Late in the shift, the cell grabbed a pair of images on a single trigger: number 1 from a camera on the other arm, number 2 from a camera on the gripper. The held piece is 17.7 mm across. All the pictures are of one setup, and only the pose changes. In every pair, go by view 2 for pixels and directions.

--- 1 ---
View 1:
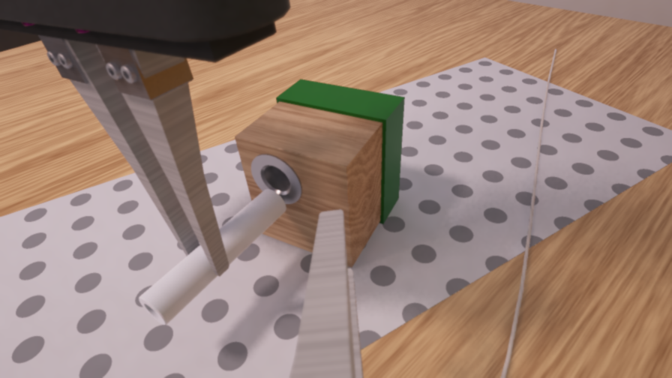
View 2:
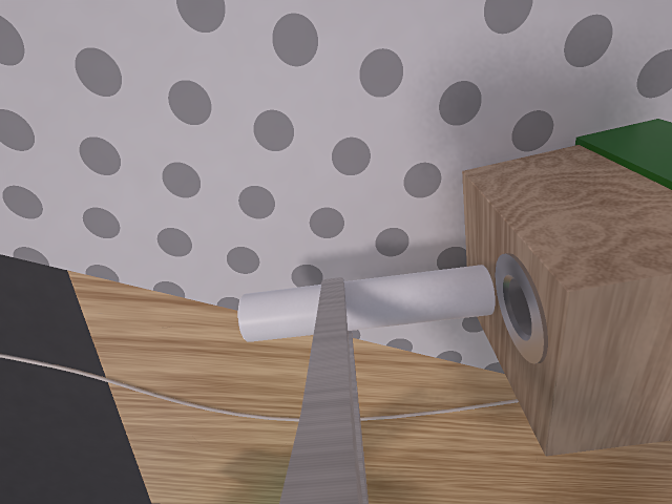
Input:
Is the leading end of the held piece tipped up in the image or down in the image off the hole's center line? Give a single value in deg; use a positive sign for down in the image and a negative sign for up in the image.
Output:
4
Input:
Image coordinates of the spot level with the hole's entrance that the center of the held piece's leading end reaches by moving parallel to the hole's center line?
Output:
(501, 286)
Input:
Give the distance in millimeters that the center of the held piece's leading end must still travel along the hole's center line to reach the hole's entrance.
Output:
6 mm

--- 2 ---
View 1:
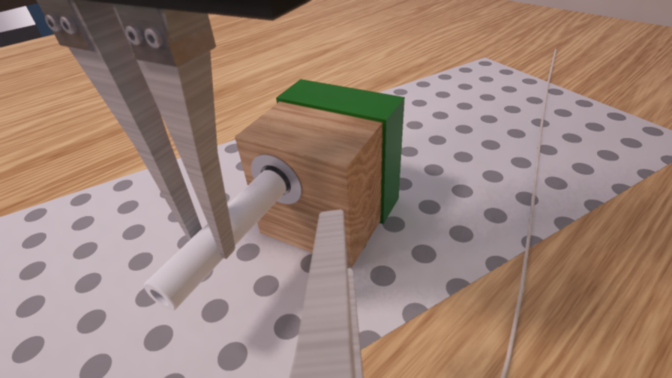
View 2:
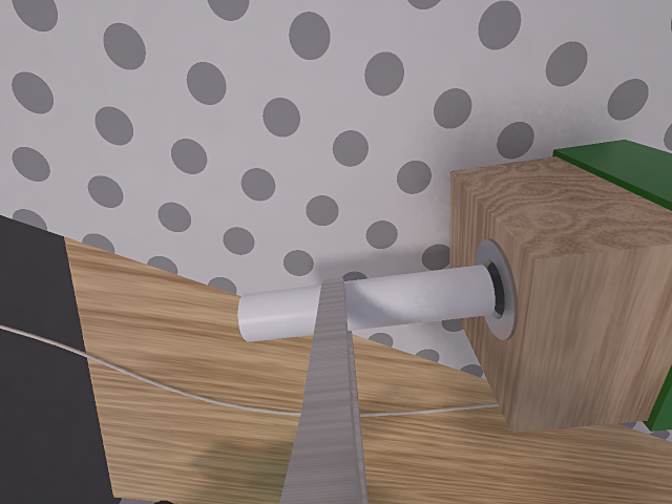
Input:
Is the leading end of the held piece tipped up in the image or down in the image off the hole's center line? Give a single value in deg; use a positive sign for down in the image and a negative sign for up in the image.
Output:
0
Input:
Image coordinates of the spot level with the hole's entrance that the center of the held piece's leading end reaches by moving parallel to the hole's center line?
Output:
(492, 288)
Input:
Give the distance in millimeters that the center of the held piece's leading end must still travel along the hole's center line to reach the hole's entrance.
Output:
2 mm

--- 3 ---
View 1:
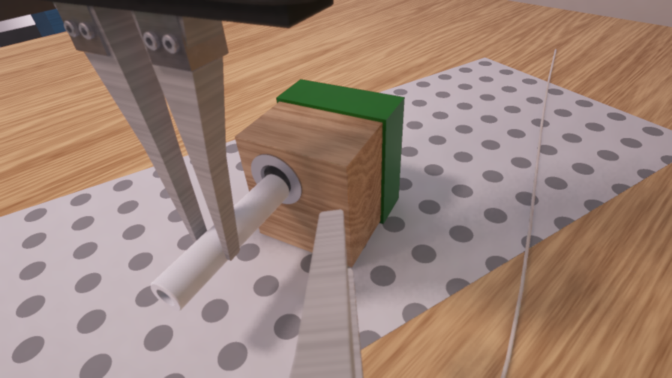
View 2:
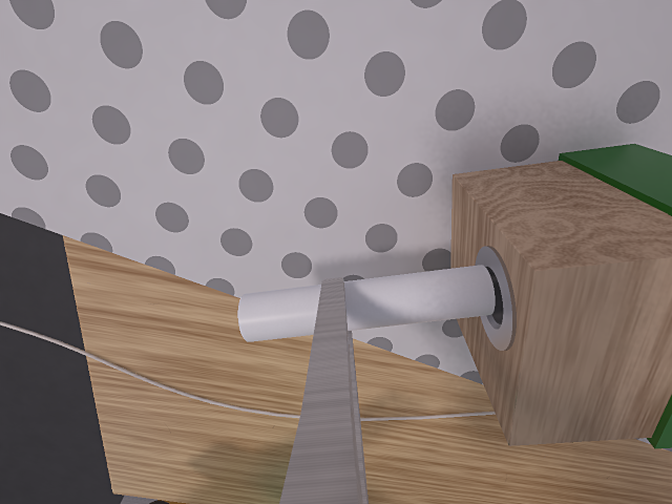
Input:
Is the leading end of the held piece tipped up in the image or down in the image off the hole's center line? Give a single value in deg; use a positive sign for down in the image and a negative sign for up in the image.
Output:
-1
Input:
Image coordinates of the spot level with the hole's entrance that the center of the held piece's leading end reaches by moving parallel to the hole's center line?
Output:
(486, 289)
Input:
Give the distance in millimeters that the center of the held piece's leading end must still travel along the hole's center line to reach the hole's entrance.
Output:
0 mm

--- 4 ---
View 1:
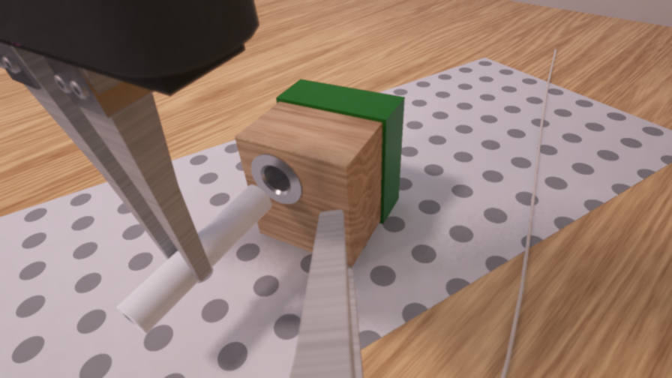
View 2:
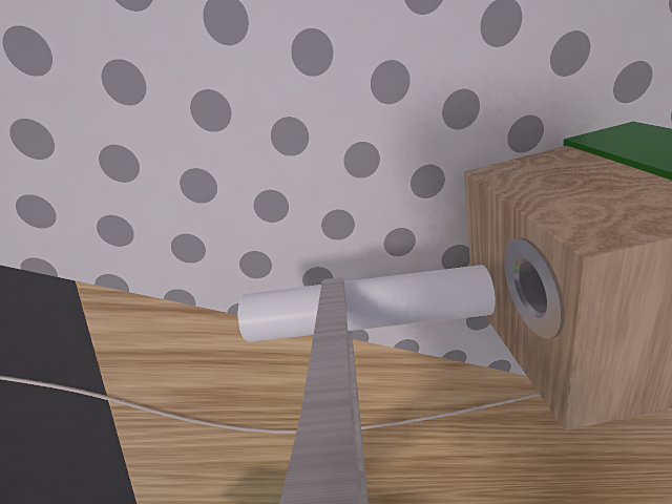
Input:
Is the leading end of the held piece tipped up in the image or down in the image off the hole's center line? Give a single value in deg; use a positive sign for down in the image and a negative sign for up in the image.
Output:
7
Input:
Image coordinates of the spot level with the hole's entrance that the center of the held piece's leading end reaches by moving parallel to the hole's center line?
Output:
(525, 280)
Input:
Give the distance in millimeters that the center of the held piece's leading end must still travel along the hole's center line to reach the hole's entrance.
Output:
14 mm

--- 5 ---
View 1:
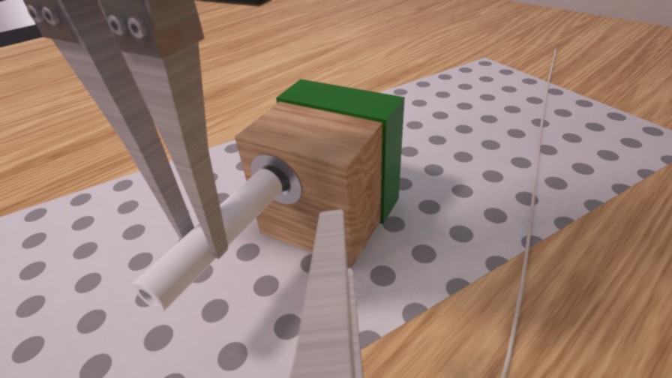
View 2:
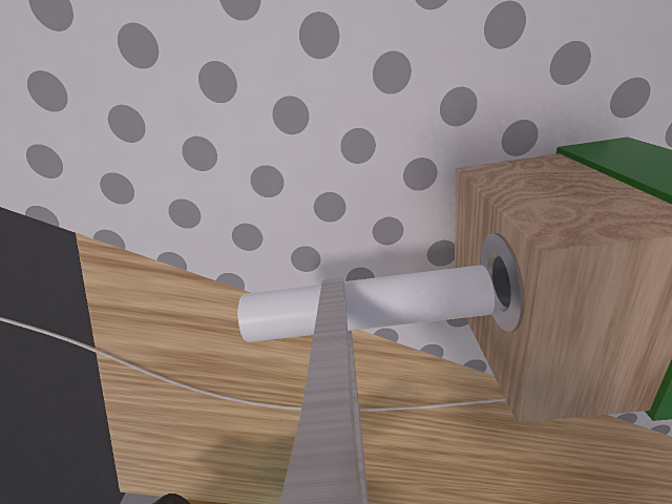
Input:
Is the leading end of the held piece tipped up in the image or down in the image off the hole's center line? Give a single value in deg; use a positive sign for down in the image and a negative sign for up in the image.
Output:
0
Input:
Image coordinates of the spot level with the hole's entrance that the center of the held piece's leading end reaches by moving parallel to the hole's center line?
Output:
(501, 287)
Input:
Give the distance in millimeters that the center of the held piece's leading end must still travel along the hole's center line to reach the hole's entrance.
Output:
6 mm

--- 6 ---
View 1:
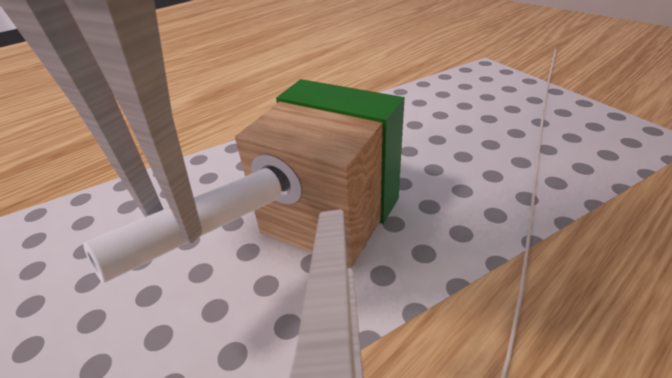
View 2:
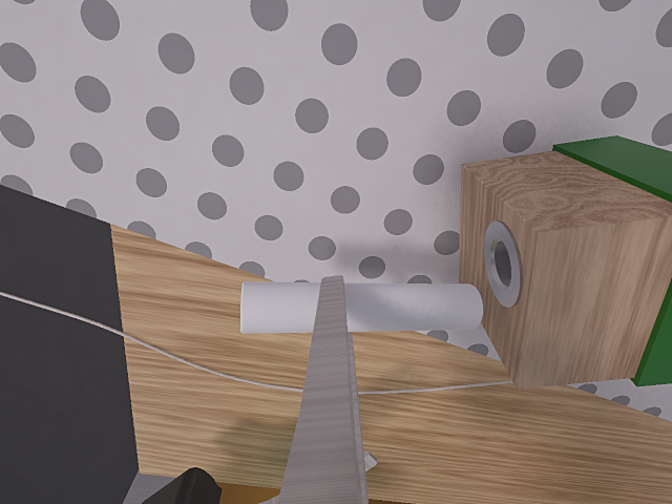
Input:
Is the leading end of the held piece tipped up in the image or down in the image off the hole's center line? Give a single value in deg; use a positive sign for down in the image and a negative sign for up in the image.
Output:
7
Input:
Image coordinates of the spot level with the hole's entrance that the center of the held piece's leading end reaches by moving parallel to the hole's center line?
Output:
(510, 302)
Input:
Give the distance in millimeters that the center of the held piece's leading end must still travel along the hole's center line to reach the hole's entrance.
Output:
16 mm
